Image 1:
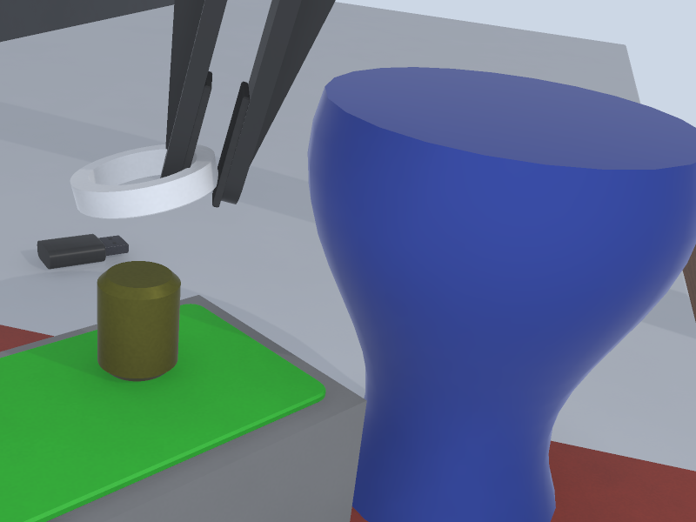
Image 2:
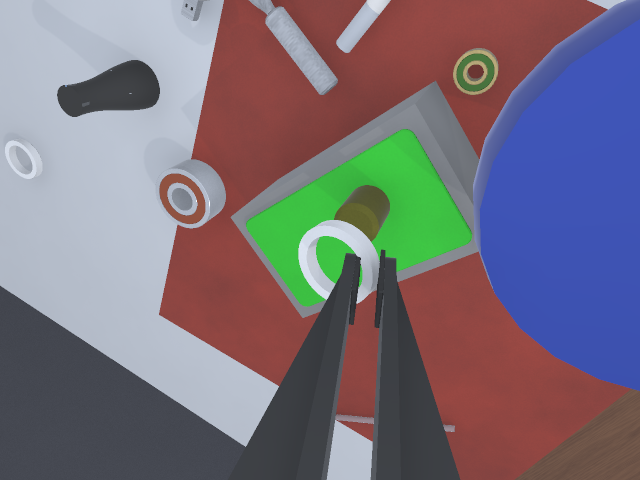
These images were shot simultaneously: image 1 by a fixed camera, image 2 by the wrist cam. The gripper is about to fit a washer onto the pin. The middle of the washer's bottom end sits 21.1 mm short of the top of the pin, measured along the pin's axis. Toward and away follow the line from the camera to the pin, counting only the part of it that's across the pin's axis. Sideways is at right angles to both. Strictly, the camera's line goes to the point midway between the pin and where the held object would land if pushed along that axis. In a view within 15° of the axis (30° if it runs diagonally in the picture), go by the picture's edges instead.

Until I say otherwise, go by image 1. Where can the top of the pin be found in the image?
[139, 274]

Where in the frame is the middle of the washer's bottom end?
[149, 192]

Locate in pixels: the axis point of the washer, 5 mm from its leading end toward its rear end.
[144, 170]

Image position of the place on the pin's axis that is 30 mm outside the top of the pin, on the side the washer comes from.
[141, 148]

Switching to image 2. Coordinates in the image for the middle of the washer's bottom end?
[342, 259]

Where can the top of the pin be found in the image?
[354, 226]

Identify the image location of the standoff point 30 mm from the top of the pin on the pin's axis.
[329, 263]

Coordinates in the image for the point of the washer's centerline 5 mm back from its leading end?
[335, 265]

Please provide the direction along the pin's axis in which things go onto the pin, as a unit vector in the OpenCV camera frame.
[0.35, -0.45, 0.82]

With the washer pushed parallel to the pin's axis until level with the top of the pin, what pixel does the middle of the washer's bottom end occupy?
[358, 234]

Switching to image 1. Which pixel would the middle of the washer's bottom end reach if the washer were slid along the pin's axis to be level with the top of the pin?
[147, 279]

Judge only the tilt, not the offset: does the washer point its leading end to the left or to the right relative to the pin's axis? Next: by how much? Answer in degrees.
Right, 13 degrees

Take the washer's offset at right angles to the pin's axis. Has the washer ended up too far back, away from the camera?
No

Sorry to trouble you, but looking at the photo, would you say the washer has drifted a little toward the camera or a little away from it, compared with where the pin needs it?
toward

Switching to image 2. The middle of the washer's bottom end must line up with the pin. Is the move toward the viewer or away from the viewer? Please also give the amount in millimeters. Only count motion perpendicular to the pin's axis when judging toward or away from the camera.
Toward, 1.8 mm

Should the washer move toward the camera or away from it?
toward

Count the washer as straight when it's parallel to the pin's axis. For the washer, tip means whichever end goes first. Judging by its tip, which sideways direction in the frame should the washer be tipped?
Left

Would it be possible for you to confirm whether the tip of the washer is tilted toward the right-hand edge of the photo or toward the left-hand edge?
It is tilted toward the right-hand edge.
